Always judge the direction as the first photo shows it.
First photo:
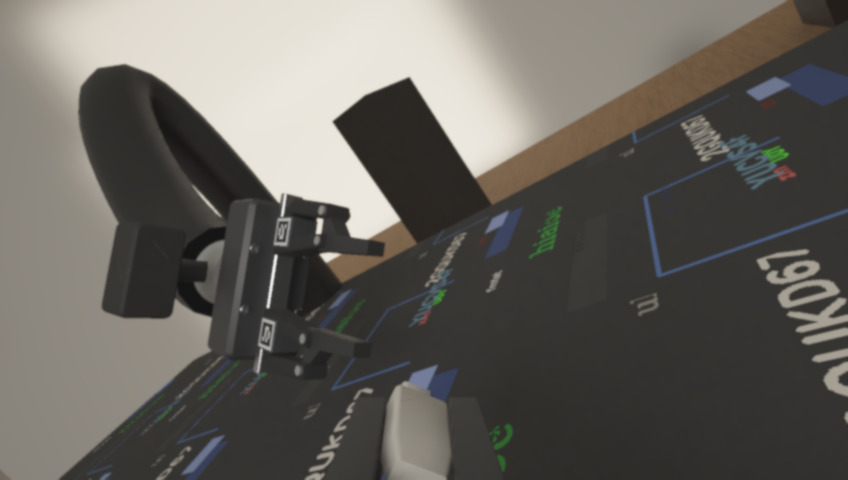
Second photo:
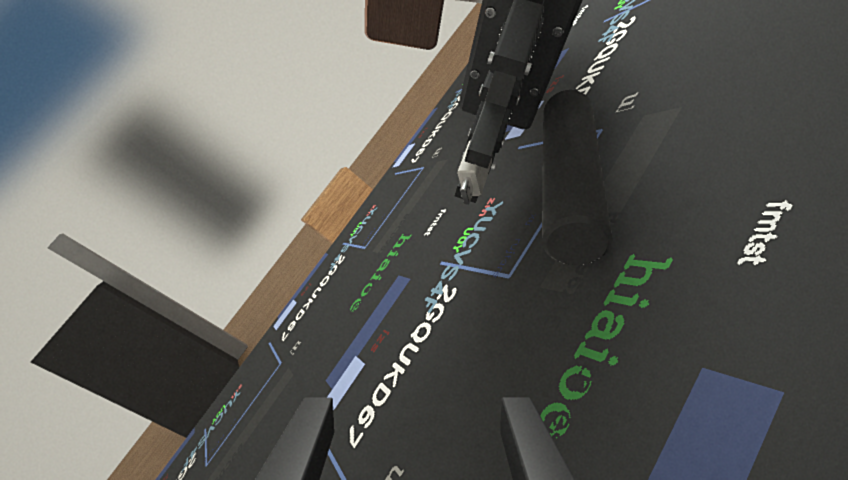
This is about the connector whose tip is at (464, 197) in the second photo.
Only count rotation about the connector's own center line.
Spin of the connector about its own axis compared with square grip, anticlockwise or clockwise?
clockwise
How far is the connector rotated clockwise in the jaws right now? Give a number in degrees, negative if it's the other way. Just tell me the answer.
24
